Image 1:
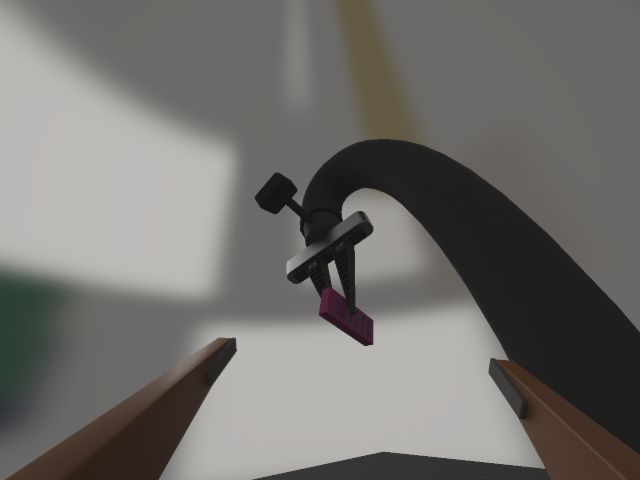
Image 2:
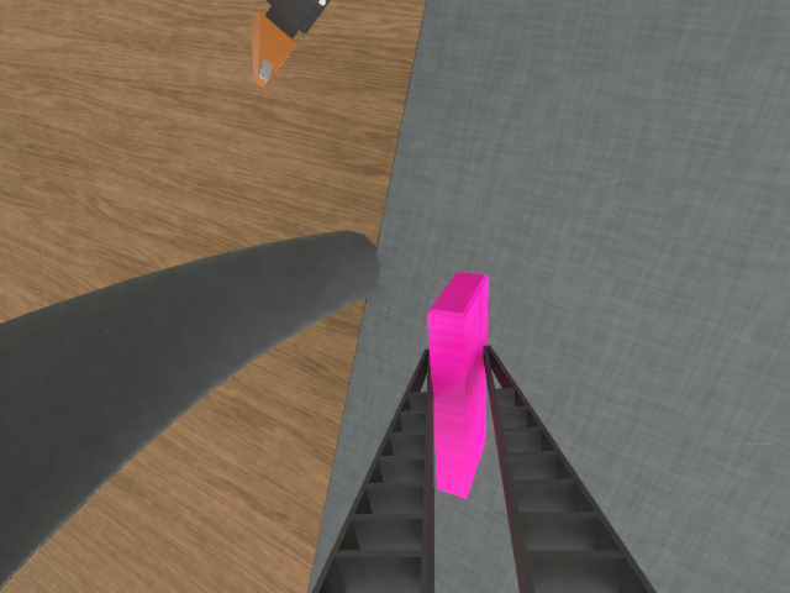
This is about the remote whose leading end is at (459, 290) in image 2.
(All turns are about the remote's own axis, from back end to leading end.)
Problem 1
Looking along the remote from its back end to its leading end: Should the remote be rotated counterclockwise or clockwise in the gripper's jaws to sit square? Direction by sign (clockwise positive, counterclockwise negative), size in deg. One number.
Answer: 19

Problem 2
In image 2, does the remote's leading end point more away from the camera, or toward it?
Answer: Toward

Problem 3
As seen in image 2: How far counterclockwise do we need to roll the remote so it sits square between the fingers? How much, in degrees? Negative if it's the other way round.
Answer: 19

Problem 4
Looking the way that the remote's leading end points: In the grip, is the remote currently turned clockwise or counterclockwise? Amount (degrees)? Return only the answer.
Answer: Counterclockwise, 19°

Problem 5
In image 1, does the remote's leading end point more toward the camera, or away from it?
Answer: Toward
